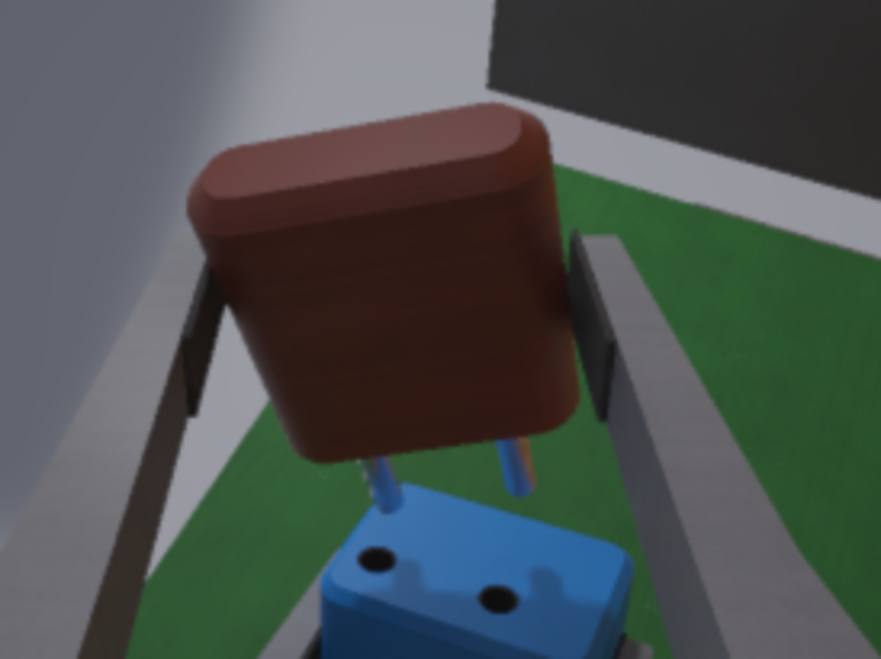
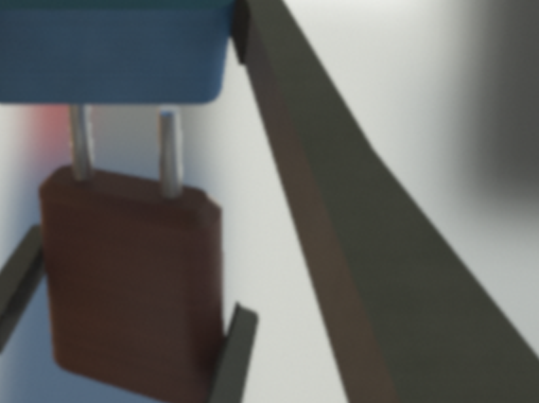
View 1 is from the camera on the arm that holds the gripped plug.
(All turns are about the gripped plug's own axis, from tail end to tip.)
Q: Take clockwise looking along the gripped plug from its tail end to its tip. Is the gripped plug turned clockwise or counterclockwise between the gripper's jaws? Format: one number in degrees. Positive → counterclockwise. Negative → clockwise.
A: 2
